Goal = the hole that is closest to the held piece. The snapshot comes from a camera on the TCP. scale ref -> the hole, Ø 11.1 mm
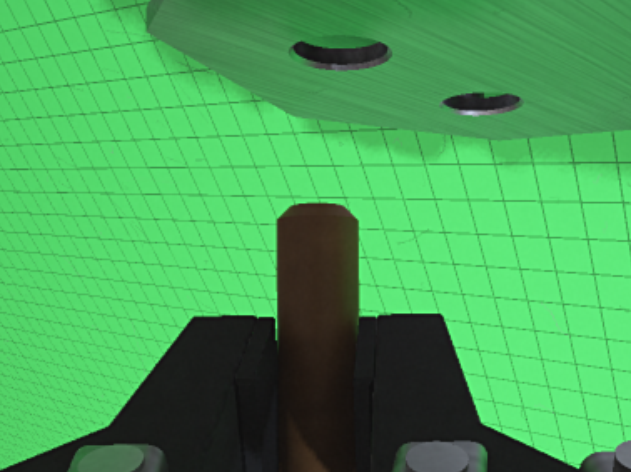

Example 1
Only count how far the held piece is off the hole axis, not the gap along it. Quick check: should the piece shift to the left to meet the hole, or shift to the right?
It should shift to the right.
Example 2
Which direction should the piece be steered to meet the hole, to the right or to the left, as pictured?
It should be steered to the right.
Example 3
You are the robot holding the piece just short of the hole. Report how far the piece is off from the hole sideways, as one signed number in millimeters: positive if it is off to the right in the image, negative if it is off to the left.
-2.9 mm
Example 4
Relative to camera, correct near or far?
Far
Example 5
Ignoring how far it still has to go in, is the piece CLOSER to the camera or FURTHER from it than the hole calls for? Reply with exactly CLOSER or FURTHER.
CLOSER
